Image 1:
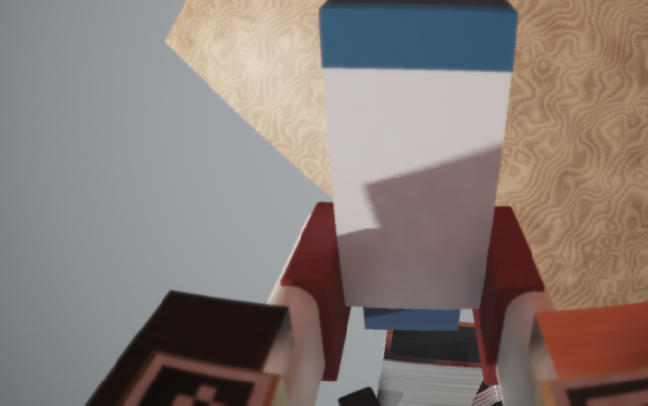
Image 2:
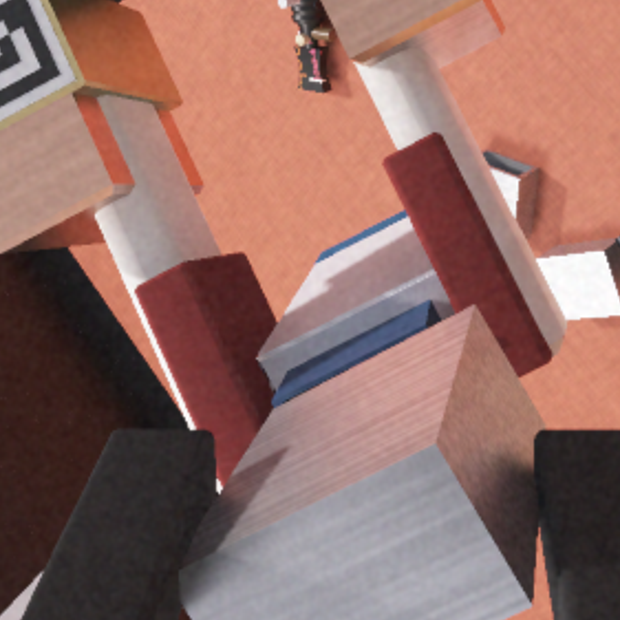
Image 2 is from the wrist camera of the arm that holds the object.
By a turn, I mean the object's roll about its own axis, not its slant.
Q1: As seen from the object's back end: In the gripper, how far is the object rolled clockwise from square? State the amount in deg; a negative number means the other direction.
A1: -30
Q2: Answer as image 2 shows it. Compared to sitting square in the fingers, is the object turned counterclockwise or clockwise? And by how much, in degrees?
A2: Counterclockwise, 30°
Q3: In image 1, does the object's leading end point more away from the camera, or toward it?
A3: Toward
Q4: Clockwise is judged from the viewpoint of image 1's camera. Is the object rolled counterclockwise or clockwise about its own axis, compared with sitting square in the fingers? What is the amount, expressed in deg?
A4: Clockwise, 30°
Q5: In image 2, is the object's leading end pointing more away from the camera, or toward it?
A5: Away
